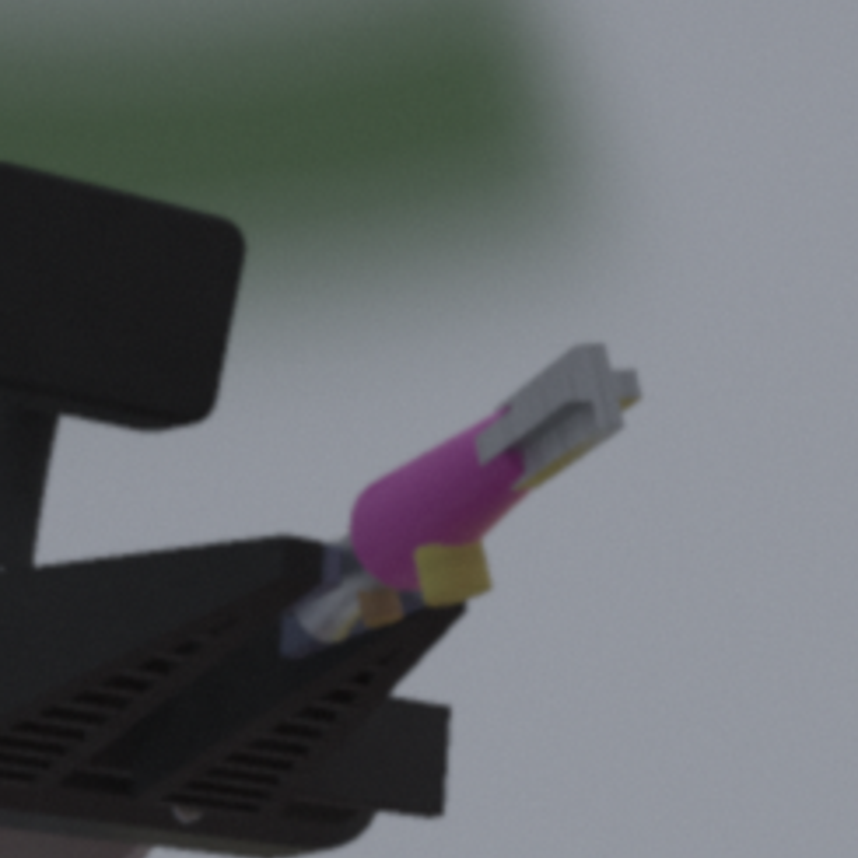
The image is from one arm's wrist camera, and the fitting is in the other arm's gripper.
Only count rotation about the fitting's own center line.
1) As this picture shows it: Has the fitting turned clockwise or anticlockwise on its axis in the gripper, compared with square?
anticlockwise

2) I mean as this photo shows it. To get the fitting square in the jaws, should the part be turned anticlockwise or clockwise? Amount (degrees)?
16° clockwise

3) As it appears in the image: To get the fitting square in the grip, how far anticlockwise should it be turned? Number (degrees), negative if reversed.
-16

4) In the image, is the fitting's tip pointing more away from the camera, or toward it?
toward

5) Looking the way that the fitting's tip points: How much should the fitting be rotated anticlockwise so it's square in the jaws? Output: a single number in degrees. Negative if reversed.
16
